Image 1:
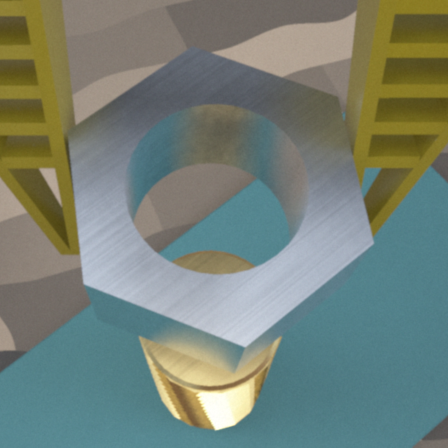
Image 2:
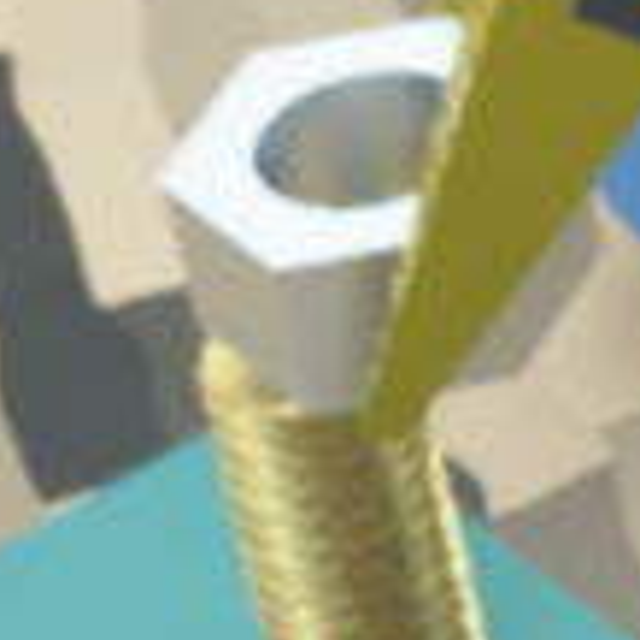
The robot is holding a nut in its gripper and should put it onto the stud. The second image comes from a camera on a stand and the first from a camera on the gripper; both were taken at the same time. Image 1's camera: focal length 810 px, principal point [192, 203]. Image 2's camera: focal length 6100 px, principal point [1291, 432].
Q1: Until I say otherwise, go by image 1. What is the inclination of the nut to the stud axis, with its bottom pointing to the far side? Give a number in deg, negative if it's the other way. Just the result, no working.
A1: 0

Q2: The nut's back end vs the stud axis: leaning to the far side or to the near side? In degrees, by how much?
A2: 0 degrees

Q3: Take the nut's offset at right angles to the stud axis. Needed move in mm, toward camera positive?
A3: 11.9 mm

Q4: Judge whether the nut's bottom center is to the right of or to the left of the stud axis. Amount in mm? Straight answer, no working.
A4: 0.1 mm right
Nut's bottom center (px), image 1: [210, 234]
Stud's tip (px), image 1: [210, 317]
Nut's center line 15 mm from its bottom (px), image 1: [215, 200]
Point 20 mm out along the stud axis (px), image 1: [210, 283]
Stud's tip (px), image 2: [304, 344]
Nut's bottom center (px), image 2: [402, 290]
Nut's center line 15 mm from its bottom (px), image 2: [376, 179]
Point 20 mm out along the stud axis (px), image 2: [268, 194]
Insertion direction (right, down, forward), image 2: [0.09, 0.79, 0.61]
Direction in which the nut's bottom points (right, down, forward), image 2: [0.09, 0.77, 0.64]
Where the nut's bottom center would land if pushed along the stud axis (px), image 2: [412, 334]
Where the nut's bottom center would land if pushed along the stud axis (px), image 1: [210, 246]

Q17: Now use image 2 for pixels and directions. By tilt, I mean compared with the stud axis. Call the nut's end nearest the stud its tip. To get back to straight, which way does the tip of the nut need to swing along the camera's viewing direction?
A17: Toward the camera
